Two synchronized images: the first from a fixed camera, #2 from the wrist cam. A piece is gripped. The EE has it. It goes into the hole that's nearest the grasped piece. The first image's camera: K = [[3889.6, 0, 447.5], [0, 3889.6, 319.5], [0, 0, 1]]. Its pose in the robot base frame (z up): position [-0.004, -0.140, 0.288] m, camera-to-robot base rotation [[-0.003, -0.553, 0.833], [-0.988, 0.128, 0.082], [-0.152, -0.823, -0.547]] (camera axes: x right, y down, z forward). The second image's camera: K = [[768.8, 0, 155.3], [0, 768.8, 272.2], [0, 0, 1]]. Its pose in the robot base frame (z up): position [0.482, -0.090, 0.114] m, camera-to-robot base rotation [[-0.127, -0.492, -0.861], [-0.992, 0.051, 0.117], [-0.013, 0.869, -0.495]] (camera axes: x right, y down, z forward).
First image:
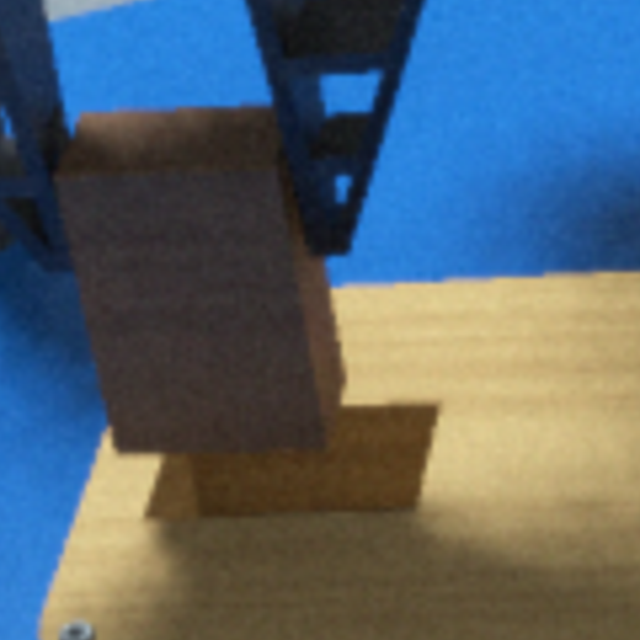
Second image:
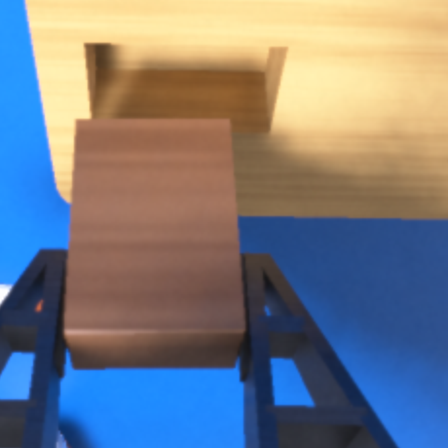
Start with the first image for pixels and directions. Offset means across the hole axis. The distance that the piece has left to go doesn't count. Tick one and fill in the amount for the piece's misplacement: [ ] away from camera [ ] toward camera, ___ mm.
Toward camera, 2.0 mm

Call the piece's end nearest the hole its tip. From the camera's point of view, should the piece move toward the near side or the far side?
Toward the far side.

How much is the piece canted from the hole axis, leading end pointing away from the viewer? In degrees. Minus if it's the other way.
0

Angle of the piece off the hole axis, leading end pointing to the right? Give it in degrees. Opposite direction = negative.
-1
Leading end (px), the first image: (232, 420)
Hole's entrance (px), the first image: (293, 460)
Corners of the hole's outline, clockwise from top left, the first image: (176, 413), (442, 401), (416, 509), (141, 521)
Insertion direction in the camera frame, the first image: [0.15, 0.82, 0.55]
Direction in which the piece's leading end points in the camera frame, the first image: [0.13, 0.82, 0.55]
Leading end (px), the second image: (152, 143)
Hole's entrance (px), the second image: (183, 91)
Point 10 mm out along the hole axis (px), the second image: (183, 135)
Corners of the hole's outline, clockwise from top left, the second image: (83, 42), (288, 46), (269, 133), (91, 130)
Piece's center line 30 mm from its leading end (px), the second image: (153, 294)
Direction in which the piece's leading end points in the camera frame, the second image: [-0.01, -0.87, 0.49]
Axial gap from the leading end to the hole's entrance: 0.90 cm
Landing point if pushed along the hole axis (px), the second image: (153, 105)
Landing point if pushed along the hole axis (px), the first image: (245, 480)
